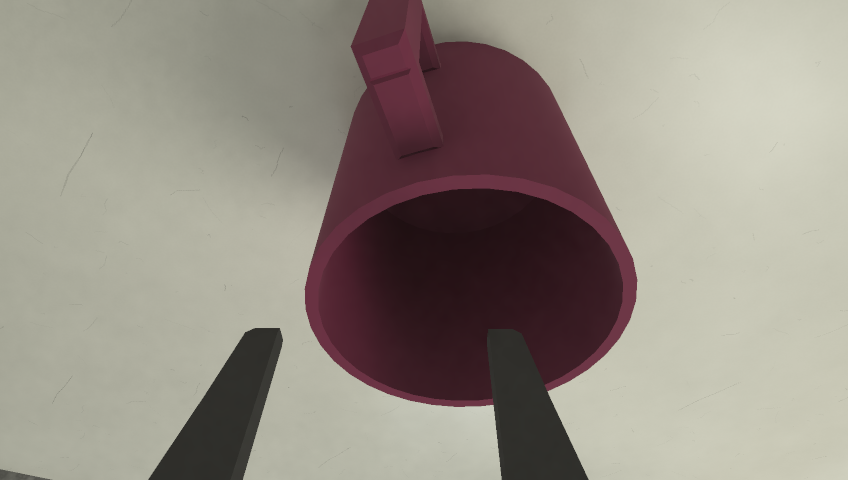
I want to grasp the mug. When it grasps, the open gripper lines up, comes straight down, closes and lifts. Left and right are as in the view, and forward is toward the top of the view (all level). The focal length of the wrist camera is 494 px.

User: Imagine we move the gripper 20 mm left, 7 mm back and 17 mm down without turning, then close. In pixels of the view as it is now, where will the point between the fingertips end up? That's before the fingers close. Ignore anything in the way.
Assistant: (311, 300)

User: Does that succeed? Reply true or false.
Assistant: false

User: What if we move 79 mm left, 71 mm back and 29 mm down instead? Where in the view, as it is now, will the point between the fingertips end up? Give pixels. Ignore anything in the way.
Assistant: (179, 401)

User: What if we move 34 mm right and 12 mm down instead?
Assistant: (532, 296)
